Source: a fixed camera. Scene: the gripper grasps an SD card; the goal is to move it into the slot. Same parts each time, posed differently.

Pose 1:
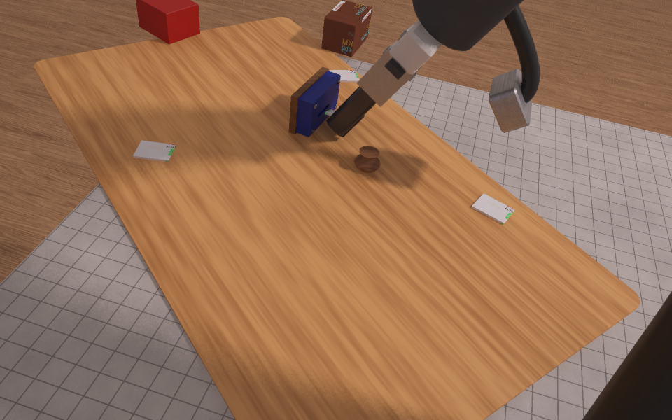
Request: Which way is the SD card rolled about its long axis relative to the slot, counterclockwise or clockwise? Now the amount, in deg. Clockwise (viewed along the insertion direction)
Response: Clockwise, 24.1°

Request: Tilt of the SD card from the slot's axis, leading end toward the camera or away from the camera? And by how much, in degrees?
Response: Toward, 9.0°

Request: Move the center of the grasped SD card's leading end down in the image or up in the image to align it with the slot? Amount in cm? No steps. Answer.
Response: Down, 0.1 cm
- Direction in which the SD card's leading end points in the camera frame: [-0.93, -0.34, 0.10]

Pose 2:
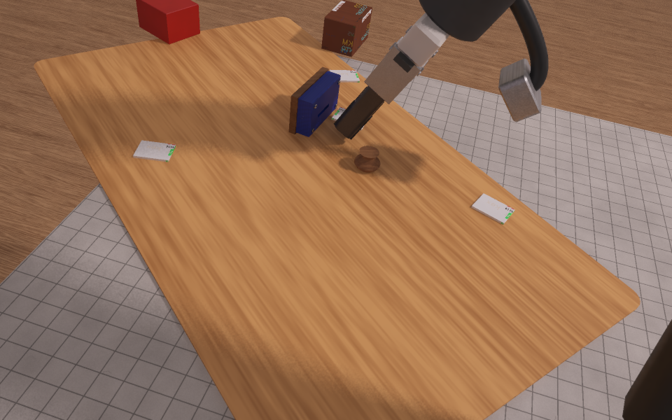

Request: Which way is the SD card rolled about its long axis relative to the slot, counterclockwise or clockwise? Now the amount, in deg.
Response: Clockwise, 2.1°

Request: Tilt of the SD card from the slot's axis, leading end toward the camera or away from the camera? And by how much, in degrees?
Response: Toward, 4.9°

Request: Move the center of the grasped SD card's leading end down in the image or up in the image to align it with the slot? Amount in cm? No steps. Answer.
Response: Down, 0.2 cm
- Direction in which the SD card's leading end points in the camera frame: [-0.92, -0.37, 0.16]

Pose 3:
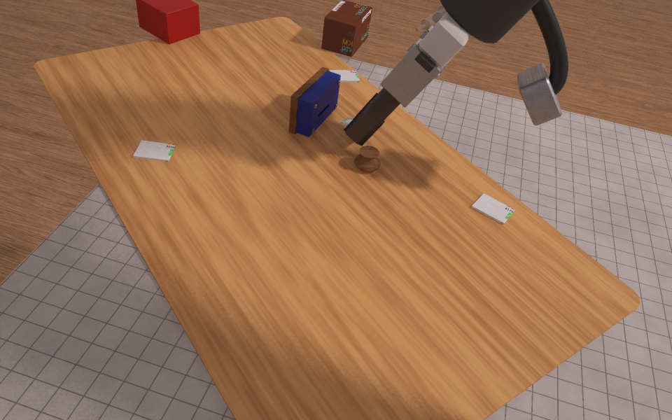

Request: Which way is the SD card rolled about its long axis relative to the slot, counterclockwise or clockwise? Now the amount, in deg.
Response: Clockwise, 18.6°

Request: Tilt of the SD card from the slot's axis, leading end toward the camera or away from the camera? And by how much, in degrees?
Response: Toward, 2.1°

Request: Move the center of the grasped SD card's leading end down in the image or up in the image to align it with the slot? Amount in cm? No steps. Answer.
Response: Up, 0.2 cm
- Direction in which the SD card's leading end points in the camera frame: [-0.92, -0.33, 0.22]

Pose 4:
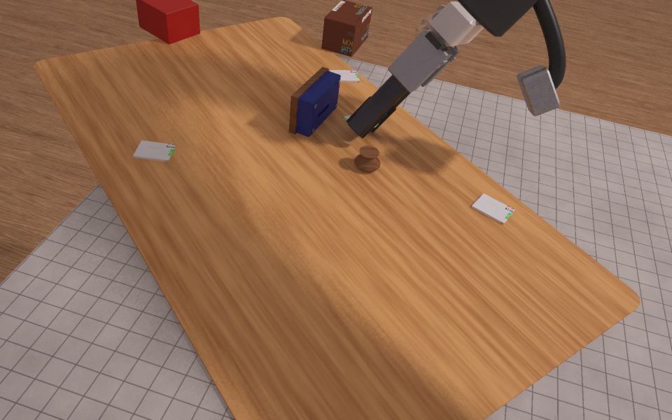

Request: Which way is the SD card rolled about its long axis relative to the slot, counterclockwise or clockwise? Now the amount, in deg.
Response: Clockwise, 24.8°

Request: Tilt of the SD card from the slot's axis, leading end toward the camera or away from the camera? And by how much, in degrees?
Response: Toward, 6.0°

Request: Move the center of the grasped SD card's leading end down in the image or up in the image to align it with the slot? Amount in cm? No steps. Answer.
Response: Down, 0.2 cm
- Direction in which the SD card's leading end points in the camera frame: [-0.94, -0.29, 0.16]

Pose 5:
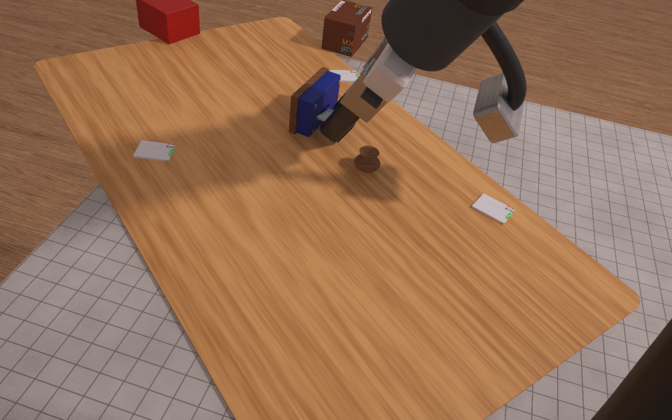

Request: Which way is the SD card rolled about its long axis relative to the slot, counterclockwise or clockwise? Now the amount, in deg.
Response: Clockwise, 6.2°

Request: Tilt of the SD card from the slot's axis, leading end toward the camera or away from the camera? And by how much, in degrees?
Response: Away, 4.9°

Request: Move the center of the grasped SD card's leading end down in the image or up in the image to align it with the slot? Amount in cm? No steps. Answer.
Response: Up, 0.3 cm
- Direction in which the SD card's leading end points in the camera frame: [-0.86, -0.40, 0.32]

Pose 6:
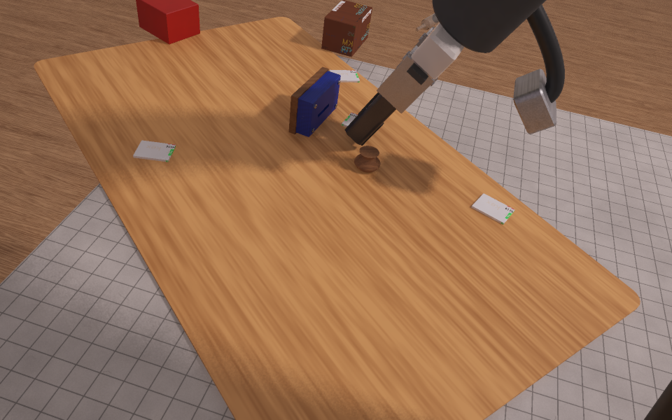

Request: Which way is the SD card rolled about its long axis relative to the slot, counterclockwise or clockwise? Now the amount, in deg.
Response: 0.0°

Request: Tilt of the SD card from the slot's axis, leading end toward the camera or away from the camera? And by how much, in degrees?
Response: 0.0°

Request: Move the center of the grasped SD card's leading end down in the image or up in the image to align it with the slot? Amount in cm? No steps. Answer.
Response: 0.0 cm
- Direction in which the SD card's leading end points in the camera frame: [-0.90, -0.36, 0.25]

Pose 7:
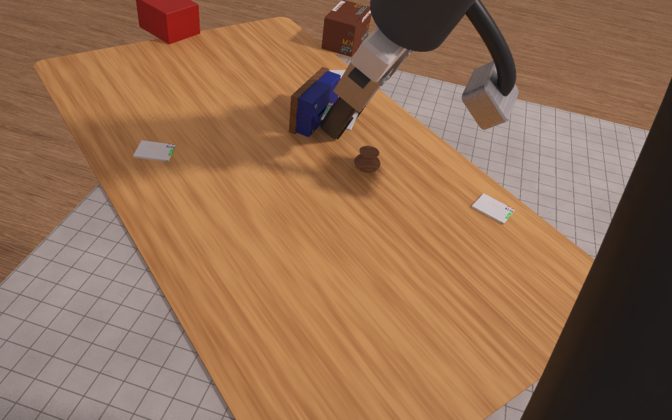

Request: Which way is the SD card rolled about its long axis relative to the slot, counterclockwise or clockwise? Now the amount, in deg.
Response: Counterclockwise, 16.8°

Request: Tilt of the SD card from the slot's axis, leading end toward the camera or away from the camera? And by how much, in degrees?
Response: Toward, 9.1°

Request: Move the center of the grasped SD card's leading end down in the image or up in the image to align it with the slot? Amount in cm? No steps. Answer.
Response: 0.0 cm
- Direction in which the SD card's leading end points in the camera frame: [-0.94, -0.34, 0.09]

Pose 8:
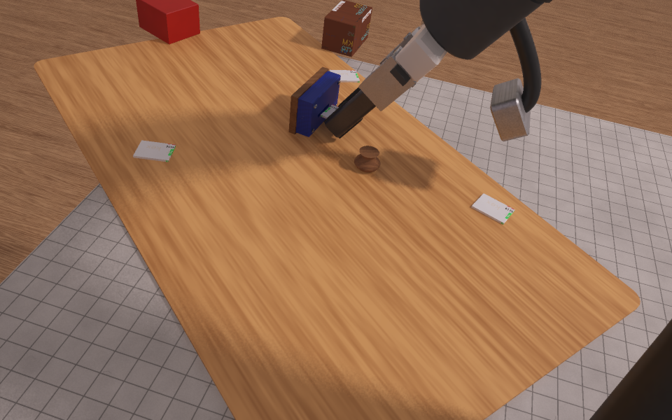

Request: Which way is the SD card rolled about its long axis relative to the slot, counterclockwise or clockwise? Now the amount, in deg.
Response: 0.0°

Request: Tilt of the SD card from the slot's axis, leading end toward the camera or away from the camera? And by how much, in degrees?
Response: Away, 3.1°

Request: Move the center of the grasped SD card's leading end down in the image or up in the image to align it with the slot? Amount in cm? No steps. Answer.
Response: Down, 0.1 cm
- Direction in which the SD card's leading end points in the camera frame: [-0.86, -0.41, 0.29]
